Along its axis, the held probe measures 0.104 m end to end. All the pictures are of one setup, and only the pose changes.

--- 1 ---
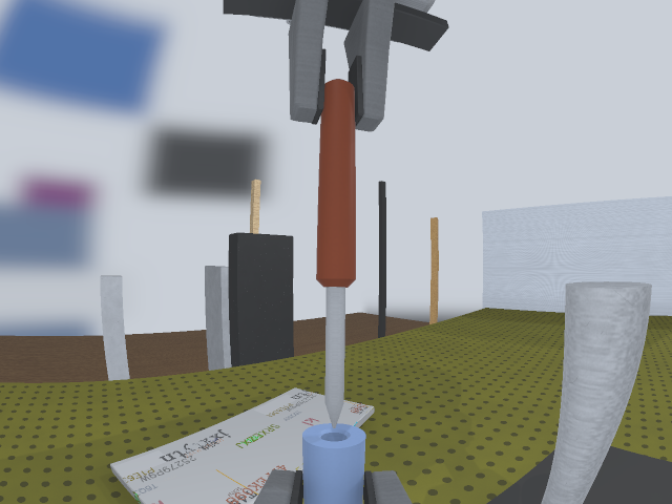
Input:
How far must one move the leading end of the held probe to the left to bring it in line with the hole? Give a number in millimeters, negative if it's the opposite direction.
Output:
0.0

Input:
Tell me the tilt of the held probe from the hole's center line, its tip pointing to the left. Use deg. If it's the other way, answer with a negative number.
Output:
0.0
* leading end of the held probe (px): (334,427)
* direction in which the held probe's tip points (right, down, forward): [-0.01, 0.99, -0.15]

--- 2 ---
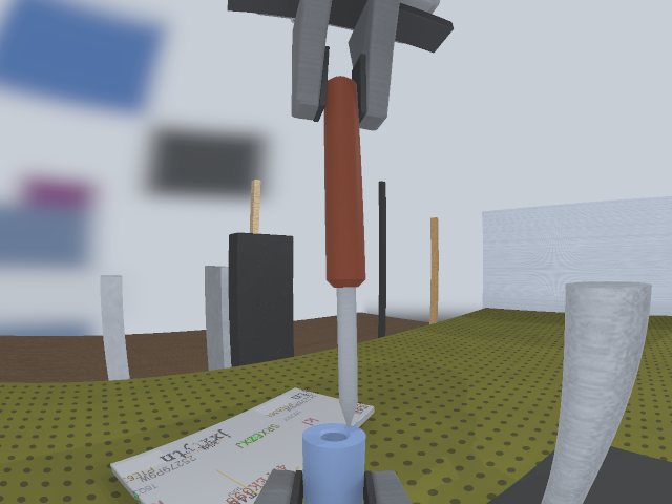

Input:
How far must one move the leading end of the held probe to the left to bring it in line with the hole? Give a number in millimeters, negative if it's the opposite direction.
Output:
4.1

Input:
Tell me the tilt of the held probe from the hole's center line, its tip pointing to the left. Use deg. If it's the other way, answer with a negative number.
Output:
-1.9
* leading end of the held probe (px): (348,426)
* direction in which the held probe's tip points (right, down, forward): [0.02, 0.99, -0.12]

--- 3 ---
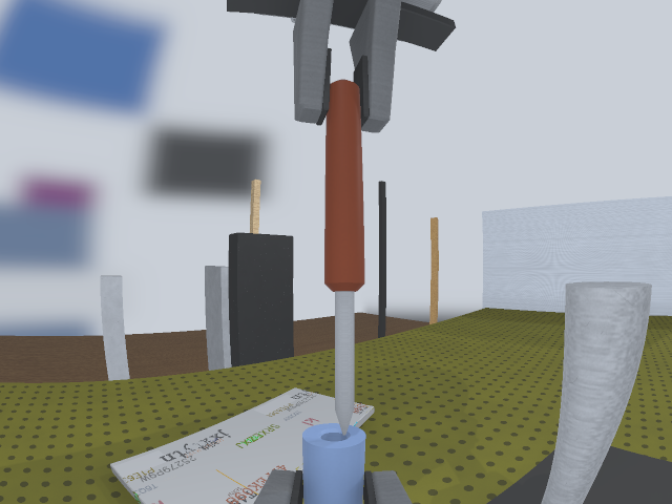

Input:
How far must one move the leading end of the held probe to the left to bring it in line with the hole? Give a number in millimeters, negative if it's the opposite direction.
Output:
2.8

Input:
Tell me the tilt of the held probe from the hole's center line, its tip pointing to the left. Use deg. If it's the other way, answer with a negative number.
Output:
-0.7
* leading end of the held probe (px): (344,434)
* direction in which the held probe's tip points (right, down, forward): [0.00, 0.99, -0.16]
